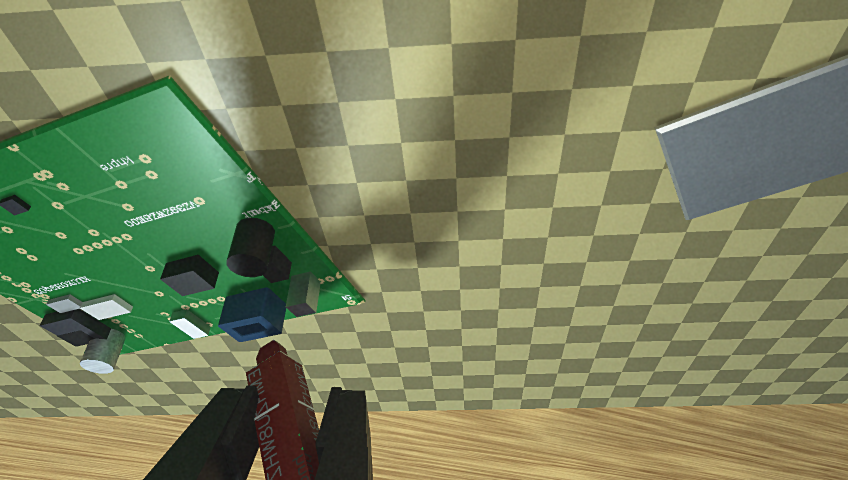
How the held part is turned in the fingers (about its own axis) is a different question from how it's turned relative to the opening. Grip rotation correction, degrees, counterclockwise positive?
-22°
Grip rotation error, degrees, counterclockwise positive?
+22°
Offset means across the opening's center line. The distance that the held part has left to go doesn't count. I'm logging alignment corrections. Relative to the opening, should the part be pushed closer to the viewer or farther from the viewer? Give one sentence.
It should be pushed closer to the viewer.
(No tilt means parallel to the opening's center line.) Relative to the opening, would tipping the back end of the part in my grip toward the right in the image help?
No
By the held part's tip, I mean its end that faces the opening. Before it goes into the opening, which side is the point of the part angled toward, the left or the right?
It's angled toward the left.
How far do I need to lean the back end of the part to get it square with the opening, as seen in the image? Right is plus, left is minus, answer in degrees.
-19°
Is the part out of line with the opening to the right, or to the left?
right
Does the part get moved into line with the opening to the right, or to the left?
left
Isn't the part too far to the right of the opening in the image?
Yes
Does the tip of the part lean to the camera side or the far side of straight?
It leans to the far side, by 12°.
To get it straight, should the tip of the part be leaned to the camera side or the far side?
Lean it 12° to the camera side.
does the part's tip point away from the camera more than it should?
yes
